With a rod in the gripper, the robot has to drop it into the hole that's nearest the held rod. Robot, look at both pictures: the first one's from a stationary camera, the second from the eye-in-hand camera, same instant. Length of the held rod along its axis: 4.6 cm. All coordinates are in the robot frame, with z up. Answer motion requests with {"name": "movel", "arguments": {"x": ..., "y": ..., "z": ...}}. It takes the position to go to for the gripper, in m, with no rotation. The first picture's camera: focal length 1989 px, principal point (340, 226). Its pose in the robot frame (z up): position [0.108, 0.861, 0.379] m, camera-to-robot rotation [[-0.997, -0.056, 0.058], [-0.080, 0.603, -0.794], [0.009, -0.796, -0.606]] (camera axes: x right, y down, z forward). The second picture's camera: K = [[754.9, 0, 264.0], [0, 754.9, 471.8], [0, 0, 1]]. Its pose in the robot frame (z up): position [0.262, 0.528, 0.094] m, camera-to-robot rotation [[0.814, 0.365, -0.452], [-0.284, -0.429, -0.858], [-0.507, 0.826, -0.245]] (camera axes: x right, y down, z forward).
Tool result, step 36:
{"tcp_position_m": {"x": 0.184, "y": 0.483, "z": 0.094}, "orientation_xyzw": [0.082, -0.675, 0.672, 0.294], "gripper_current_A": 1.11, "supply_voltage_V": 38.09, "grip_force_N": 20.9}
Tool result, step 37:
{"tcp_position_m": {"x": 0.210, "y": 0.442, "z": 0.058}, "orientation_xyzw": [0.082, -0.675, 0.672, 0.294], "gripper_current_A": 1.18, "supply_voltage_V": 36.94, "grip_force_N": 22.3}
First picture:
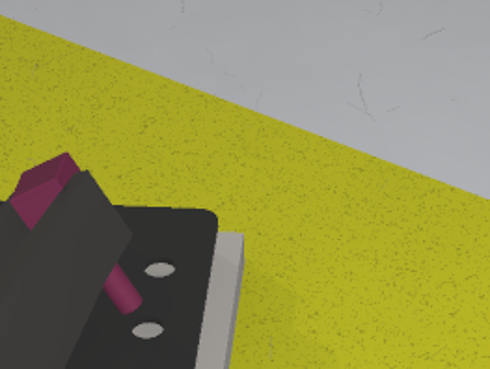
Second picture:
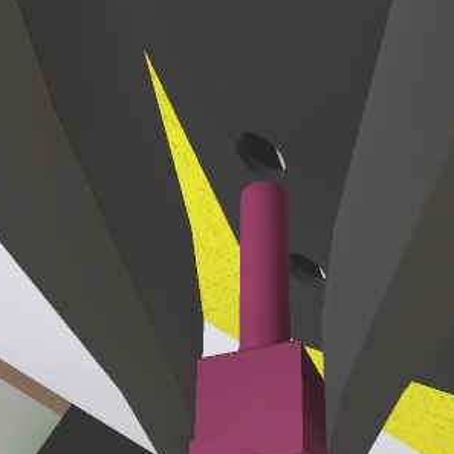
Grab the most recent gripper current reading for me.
1.18 A
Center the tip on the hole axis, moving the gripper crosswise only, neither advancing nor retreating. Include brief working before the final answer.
Now at {"x": 0.210, "y": 0.442, "z": 0.058}
Move by {"x": -0.004, "y": 0.001, "z": 0.000}
x: 0.210 - 0.004 = 0.206
y: 0.442 + 0.001 = 0.443
z: 0.058 + 0.000 = 0.058
Final answer: {"name": "movel", "arguments": {"x": 0.206, "y": 0.443, "z": 0.058}}
